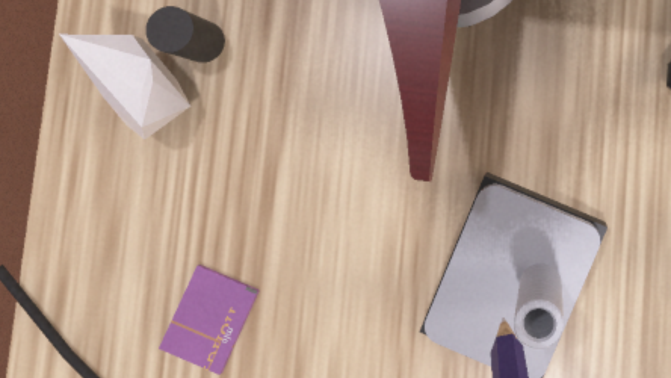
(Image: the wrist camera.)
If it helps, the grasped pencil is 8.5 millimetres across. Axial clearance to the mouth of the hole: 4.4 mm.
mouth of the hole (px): [538, 324]
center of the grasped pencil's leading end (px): [503, 318]
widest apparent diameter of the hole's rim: 31 px
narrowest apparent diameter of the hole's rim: 30 px
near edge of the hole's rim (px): [540, 309]
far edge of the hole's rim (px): [536, 339]
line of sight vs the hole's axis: 23°
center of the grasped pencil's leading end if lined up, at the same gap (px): [538, 330]
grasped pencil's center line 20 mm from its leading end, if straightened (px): [496, 351]
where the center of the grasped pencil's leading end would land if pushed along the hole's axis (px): [504, 312]

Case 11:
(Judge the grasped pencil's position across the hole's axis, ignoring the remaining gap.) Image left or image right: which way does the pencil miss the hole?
Image left

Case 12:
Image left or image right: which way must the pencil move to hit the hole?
Image right

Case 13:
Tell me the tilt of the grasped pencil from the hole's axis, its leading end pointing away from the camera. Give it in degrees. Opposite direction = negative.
-1

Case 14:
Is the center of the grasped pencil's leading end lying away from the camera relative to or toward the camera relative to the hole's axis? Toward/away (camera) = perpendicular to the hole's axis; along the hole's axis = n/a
toward

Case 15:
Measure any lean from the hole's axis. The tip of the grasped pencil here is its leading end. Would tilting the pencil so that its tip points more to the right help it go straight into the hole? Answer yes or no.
yes

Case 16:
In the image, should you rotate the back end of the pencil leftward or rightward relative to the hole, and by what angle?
Leftward, 8°
